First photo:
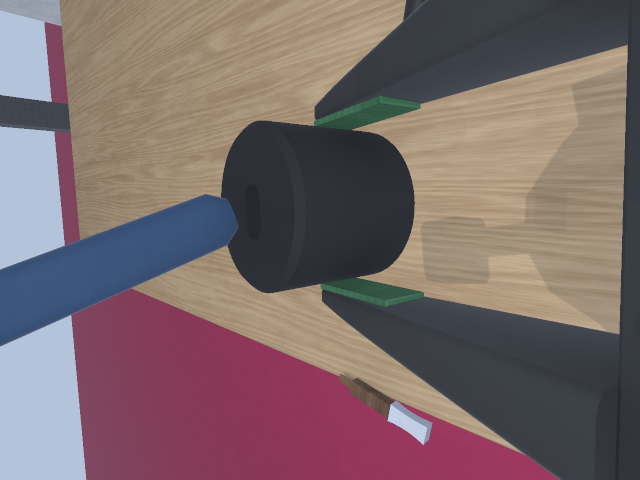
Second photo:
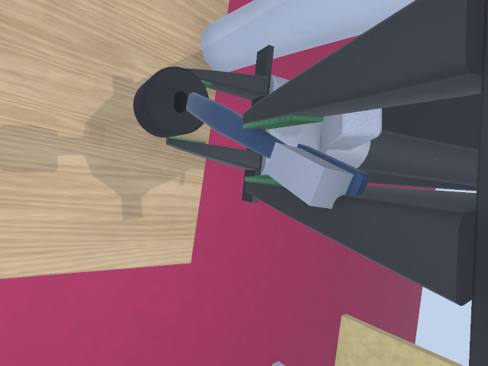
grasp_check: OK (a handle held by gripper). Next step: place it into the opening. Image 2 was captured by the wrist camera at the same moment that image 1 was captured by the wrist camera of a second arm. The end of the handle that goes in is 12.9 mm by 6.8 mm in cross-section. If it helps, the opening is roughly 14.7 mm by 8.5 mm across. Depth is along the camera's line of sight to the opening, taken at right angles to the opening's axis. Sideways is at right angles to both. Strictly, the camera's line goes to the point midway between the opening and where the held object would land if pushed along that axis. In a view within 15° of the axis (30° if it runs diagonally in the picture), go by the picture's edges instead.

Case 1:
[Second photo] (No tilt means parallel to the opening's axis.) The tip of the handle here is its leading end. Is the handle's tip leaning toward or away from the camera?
It's leaning away from the camera.
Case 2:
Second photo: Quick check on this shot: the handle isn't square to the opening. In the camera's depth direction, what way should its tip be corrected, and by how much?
Toward the camera, 15°
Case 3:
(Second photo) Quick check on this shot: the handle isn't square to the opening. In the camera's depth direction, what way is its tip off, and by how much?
Away from the camera, 15°
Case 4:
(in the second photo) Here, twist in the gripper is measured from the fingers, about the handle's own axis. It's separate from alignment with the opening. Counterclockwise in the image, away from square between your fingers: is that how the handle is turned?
No
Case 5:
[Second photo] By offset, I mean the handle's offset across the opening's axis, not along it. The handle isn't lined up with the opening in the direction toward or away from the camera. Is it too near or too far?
Too far
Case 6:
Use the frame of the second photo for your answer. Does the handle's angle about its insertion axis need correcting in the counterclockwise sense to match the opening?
Yes.
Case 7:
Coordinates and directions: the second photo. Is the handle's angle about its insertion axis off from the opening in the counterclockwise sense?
No.
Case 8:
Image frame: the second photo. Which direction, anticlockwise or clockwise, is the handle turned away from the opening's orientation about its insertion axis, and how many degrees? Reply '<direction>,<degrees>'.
clockwise,3
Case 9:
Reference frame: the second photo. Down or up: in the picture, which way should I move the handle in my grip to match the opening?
up
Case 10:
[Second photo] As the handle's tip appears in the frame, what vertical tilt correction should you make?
Tip tilted down
